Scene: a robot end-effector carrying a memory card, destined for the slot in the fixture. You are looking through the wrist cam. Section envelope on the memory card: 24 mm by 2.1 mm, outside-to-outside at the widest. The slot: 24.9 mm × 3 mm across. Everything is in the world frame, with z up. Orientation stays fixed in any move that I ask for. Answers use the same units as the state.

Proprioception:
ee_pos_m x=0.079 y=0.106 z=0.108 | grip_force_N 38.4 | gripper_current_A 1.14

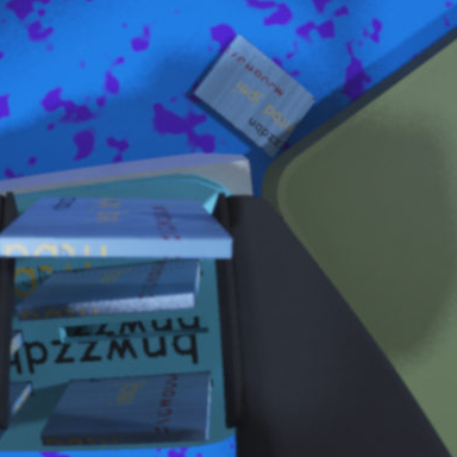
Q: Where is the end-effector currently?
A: x=0.079 y=0.106 z=0.108
